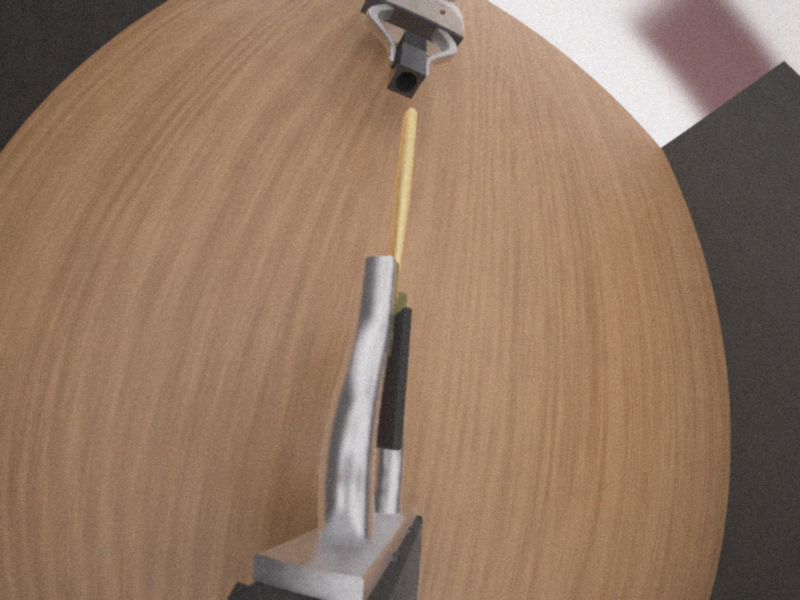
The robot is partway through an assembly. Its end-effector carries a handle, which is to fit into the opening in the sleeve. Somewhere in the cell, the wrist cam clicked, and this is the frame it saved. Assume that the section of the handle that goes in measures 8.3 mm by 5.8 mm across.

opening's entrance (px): (405, 82)
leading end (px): (410, 111)
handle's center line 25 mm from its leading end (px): (407, 141)
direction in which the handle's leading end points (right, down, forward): [0.08, -0.91, 0.40]
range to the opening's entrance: 20.7 cm
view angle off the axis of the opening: 28 degrees
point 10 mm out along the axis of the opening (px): (405, 90)
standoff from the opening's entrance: 29.6 mm
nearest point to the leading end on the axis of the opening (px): (403, 108)
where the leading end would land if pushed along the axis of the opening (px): (412, 84)

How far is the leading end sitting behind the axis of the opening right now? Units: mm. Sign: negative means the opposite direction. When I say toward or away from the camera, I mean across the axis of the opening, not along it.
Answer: 1.6

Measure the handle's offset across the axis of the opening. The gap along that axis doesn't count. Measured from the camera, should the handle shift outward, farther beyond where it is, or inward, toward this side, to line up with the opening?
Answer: Inward

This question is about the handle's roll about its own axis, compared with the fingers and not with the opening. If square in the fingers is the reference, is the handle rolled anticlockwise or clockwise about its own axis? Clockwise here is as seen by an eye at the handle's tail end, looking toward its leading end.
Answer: clockwise

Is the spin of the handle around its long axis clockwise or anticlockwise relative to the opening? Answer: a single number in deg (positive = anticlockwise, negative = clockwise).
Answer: 3

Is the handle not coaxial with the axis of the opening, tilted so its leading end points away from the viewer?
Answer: no

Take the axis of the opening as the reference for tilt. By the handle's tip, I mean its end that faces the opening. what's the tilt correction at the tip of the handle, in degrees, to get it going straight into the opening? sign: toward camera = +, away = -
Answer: -2°

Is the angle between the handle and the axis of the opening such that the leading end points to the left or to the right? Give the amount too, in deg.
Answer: right, 1 degree
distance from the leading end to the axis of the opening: 4.3 mm
